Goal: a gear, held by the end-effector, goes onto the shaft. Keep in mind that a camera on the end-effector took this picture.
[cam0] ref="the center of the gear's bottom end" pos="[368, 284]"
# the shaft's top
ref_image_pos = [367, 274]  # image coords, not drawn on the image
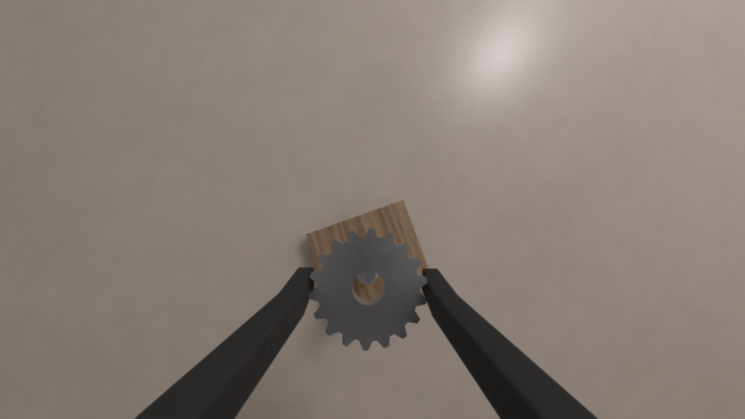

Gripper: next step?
It's lined up and straight, so push it straight on.
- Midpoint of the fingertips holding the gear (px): [368, 278]
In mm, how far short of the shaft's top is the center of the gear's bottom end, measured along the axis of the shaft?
Can't tell exactly from nearly end-on: about 26 to 44 mm. A look from the side would help.
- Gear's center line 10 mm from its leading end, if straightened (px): [368, 288]
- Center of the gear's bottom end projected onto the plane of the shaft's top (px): [367, 274]
